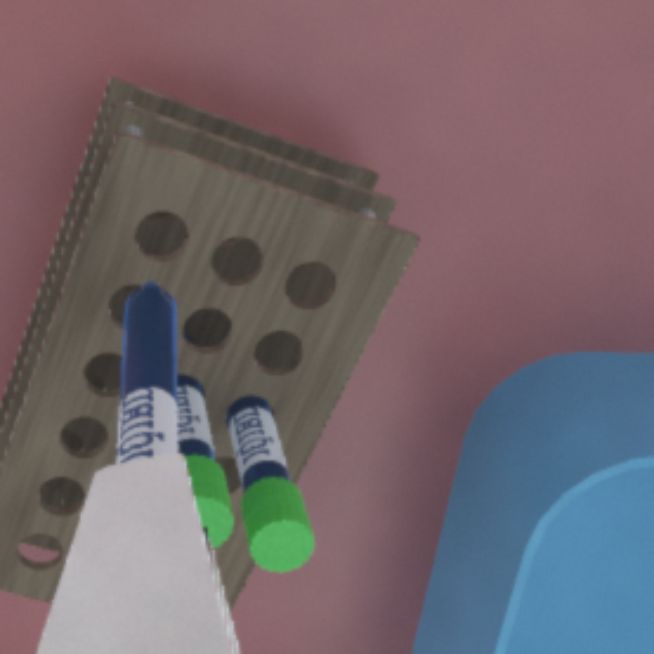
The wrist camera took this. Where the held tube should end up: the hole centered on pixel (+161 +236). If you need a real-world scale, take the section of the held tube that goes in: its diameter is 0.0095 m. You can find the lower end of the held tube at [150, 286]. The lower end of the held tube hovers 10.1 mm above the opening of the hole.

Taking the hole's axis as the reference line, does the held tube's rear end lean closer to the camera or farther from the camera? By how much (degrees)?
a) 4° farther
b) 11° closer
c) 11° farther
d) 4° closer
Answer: a
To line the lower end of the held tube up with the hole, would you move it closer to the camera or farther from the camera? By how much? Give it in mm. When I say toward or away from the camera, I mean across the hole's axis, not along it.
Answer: Closer, 5.4 mm
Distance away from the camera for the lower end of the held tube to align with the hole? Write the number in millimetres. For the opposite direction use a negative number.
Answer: -5.4
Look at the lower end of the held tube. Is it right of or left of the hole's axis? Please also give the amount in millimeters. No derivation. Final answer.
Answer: Left, 3.5 mm
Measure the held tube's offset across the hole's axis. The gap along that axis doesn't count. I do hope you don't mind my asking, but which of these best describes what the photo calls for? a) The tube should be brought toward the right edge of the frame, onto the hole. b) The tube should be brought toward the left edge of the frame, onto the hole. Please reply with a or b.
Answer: a
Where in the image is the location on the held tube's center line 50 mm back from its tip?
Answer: [148, 442]
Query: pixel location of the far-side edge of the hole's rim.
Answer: [165, 261]
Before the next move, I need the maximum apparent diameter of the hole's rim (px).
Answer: 54 px
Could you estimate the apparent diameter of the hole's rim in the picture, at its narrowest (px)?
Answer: 50 px
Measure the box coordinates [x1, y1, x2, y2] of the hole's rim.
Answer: [135, 211, 188, 261]
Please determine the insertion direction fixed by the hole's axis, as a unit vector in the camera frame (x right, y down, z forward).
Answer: [-0.07, -0.55, 0.83]
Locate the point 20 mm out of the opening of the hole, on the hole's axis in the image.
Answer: [169, 278]
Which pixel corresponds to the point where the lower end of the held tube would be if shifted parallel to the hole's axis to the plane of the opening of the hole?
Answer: [147, 265]
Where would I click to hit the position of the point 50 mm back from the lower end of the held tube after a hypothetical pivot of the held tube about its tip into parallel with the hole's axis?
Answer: [170, 419]
